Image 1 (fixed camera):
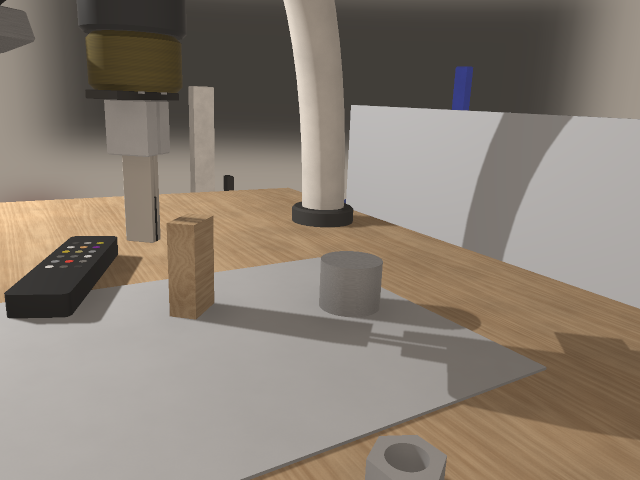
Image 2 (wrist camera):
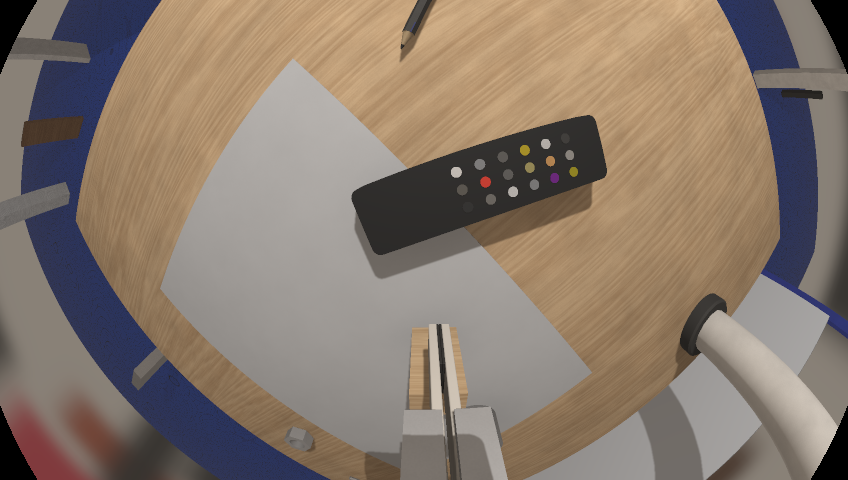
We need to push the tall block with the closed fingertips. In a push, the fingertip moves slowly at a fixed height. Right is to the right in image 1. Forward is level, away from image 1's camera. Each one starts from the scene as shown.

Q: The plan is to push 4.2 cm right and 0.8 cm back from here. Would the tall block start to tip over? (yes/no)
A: yes

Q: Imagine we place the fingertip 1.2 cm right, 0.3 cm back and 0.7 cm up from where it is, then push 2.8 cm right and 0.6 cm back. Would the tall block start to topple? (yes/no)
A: yes

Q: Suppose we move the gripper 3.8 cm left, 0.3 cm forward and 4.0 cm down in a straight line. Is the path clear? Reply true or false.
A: true
